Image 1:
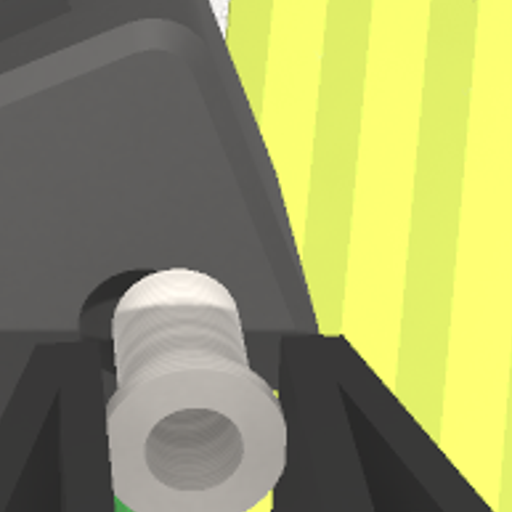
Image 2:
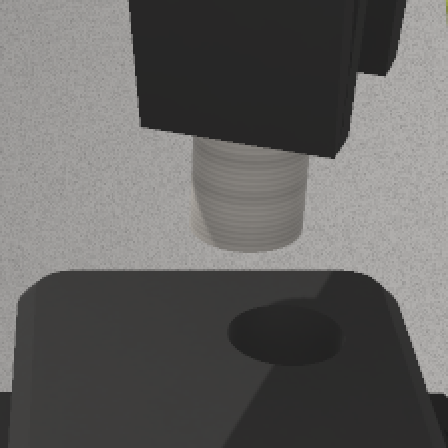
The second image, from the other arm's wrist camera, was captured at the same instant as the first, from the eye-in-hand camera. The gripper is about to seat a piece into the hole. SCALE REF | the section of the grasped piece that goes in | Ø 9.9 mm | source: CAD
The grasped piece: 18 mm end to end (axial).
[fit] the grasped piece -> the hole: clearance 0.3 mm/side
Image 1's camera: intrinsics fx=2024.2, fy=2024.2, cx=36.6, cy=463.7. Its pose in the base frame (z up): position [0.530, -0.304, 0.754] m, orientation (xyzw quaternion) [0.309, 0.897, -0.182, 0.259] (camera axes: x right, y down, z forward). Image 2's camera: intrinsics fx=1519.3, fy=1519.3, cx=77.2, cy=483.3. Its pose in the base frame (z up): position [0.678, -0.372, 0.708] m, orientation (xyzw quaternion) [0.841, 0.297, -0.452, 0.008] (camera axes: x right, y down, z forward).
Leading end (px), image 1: [175, 325]
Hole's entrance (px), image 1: [141, 324]
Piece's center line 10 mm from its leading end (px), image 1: [185, 392]
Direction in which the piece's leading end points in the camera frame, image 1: [-0.02, -0.55, 0.83]
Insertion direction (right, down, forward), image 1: [-0.02, -0.56, 0.83]
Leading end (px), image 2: [245, 225]
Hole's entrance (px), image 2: [285, 334]
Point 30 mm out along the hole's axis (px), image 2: [317, 2]
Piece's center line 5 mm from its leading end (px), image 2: [249, 172]
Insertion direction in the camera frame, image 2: [0.00, 0.80, 0.60]
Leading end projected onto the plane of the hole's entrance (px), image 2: [239, 312]
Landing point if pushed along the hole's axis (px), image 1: [167, 271]
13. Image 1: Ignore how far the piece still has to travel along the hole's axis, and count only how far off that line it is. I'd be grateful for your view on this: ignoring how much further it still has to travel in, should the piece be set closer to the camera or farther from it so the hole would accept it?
farther
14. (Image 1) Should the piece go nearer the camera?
No
